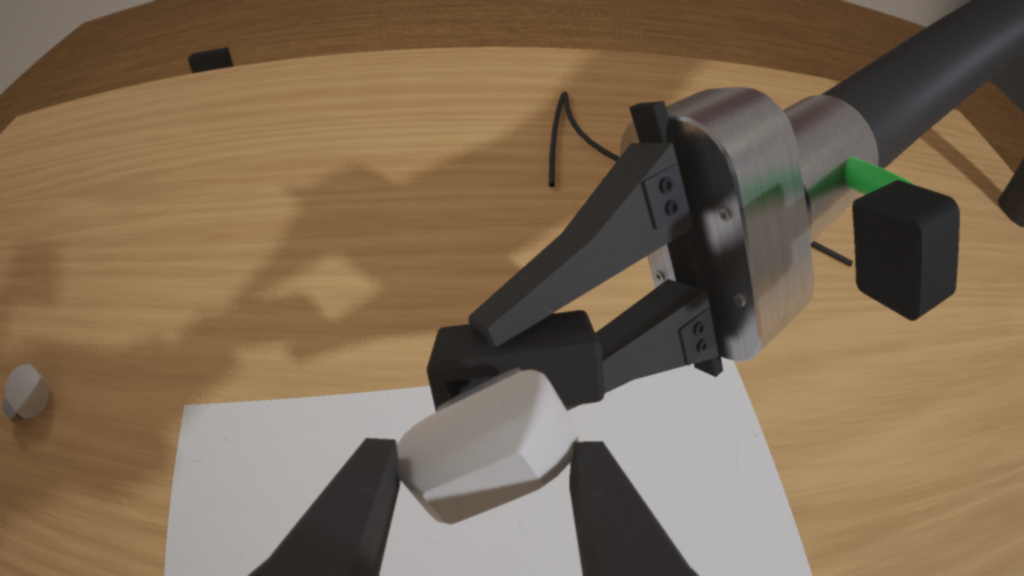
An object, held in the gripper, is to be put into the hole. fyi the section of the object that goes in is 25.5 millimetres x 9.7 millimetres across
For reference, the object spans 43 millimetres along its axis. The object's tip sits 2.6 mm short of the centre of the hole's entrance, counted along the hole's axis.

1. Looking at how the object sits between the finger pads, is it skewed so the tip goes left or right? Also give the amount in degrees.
0 degrees
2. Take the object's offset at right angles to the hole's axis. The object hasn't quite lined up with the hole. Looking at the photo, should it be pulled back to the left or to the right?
It should be pulled back to the right.
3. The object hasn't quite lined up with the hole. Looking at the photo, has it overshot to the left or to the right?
It has overshot to the left.
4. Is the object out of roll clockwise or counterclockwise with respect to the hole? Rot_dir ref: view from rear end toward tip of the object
counterclockwise
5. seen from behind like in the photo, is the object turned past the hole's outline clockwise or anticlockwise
anticlockwise
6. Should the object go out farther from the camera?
Yes
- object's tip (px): [487, 391]
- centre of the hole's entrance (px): [491, 392]
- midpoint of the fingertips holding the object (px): [484, 462]
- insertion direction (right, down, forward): [-0.01, -0.31, 0.95]
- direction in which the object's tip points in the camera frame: [-0.01, -0.31, 0.95]
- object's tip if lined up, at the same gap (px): [491, 397]
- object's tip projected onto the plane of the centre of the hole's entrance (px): [487, 387]
